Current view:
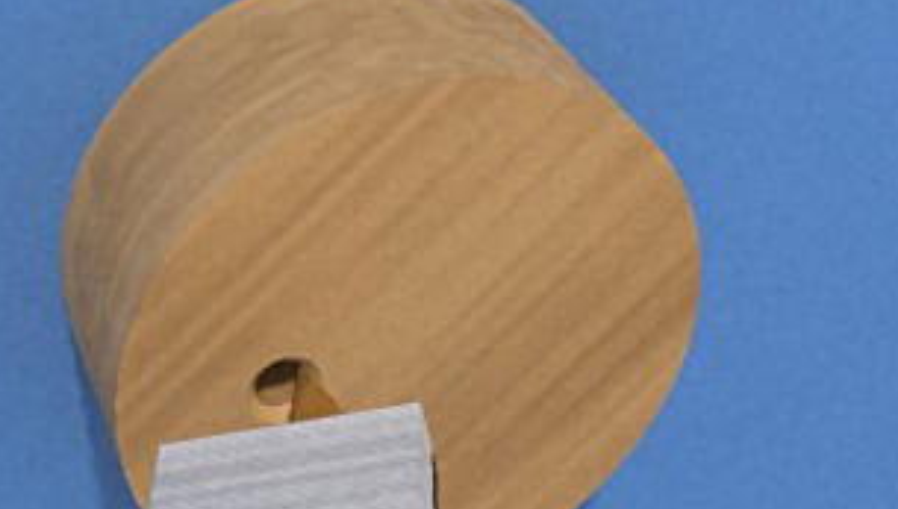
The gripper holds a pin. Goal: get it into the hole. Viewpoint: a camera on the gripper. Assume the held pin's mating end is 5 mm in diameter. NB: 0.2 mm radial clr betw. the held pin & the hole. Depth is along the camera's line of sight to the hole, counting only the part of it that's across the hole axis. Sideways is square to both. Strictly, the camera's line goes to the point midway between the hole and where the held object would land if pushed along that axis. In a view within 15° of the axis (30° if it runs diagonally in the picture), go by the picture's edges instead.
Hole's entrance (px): [284, 390]
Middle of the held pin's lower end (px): [302, 371]
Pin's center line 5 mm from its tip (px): [310, 403]
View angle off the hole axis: 42°
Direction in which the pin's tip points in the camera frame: [-0.20, -0.35, 0.91]
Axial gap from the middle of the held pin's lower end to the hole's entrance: 0.2 mm
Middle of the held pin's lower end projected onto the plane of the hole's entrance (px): [301, 370]
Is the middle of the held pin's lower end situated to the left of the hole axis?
No
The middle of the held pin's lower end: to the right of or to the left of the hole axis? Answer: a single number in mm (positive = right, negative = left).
2.3
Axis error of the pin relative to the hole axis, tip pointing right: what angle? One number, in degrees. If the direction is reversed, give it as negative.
7
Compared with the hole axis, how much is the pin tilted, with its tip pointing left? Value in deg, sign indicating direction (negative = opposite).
-7
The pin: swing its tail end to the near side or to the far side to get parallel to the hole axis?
Far side
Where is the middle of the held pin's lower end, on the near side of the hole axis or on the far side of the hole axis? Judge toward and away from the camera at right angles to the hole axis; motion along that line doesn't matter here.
Near side
